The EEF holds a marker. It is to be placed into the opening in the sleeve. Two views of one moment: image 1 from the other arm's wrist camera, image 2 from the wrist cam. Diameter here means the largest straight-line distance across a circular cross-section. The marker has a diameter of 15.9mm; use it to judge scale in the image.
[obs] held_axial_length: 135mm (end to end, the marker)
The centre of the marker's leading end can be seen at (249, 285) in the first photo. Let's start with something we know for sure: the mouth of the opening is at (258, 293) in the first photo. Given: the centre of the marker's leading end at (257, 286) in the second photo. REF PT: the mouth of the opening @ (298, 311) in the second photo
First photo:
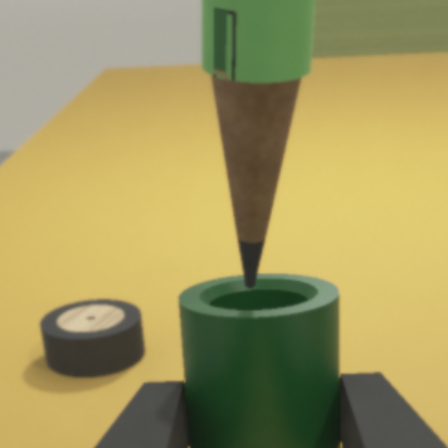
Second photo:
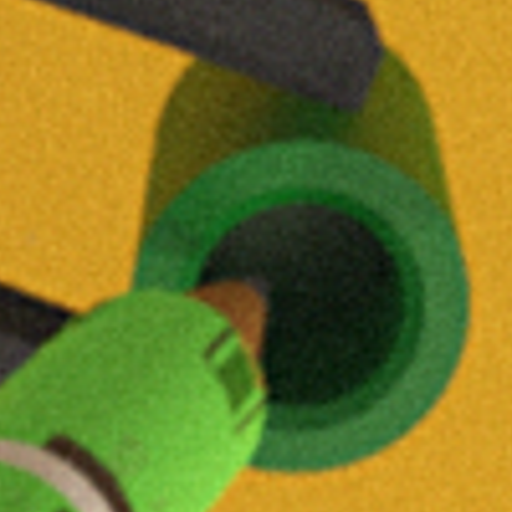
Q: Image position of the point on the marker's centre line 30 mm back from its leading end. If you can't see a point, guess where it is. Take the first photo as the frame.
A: (255, 100)
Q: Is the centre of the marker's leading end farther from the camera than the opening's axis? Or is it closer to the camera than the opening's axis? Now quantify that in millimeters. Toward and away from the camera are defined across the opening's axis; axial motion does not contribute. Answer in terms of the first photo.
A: Closer, 4 mm
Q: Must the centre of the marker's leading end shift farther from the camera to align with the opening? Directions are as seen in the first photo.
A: Yes
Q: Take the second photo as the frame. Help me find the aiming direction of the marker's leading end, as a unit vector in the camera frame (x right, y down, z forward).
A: [0.35, -0.36, 0.87]
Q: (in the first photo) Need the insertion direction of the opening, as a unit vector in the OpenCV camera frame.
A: [0.05, 0.91, 0.40]
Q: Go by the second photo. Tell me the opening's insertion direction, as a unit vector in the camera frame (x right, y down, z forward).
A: [0.15, -0.38, 0.91]
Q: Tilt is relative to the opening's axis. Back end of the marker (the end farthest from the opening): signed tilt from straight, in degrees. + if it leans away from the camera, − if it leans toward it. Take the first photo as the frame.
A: -11°
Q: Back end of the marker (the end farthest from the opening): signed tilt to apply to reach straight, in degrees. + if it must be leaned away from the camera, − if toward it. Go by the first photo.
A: 11°
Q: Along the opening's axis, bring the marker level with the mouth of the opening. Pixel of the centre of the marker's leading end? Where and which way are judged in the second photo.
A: (257, 278)
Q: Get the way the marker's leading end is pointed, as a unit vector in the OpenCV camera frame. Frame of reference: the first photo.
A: [-0.02, 0.82, 0.58]
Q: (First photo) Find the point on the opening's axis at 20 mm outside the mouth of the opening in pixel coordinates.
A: (253, 172)
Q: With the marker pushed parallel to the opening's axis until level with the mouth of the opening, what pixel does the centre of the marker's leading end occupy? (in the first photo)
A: (250, 300)
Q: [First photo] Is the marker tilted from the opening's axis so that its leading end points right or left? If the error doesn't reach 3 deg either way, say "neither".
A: Left
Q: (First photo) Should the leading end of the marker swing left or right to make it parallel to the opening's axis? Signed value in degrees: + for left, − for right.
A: -4
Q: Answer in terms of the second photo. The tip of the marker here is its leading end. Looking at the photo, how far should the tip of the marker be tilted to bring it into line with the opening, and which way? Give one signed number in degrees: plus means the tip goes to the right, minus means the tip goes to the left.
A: -12°
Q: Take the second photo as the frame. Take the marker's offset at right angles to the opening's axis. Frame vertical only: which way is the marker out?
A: Toward the top
